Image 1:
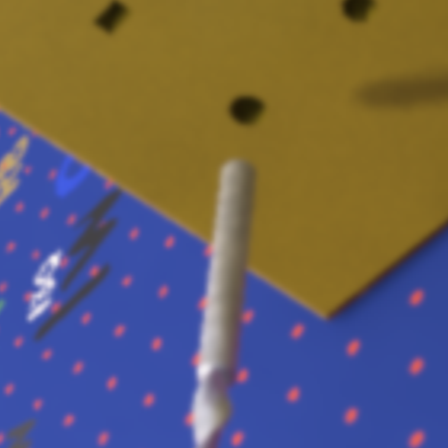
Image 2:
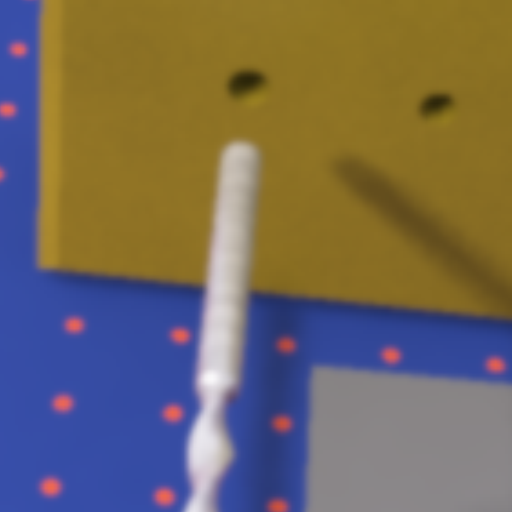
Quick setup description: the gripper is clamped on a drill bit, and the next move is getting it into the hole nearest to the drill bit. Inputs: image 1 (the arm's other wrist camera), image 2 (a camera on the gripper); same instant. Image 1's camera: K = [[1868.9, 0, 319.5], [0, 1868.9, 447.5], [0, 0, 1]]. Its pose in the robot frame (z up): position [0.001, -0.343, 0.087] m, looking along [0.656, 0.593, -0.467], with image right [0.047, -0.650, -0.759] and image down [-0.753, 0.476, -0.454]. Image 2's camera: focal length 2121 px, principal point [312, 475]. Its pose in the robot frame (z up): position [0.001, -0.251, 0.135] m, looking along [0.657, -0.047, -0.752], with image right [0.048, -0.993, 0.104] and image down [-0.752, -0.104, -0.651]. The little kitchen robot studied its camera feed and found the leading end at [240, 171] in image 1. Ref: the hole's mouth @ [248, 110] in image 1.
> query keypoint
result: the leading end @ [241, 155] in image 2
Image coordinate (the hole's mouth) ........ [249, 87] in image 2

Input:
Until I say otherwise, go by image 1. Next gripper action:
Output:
It's lined up and straight, so guide it straight in.
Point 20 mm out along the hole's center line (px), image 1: [231, 258]
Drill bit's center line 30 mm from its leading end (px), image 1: [212, 419]
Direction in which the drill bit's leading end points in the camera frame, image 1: [0.05, -0.75, 0.66]
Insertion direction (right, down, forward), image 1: [0.05, -0.75, 0.66]
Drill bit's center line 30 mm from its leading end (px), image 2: [212, 437]
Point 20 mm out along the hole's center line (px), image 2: [231, 255]
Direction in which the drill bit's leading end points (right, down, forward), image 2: [0.05, -0.75, 0.66]
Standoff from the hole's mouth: 8.6 mm
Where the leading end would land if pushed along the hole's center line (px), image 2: [249, 86]
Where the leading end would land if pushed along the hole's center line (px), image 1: [247, 110]
